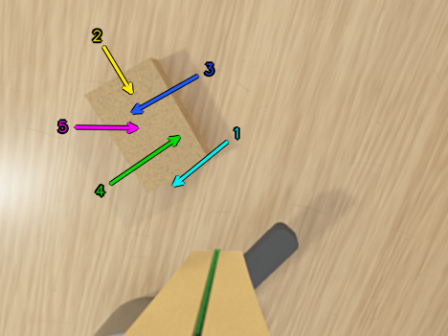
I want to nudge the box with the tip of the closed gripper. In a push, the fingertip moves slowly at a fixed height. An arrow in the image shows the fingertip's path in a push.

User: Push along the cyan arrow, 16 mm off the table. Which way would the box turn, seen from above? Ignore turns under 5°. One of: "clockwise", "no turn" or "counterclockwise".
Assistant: clockwise

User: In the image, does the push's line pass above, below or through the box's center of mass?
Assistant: Below it

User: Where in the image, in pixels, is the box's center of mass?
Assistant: (152, 127)

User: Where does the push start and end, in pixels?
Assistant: From (226, 142) to (174, 184)
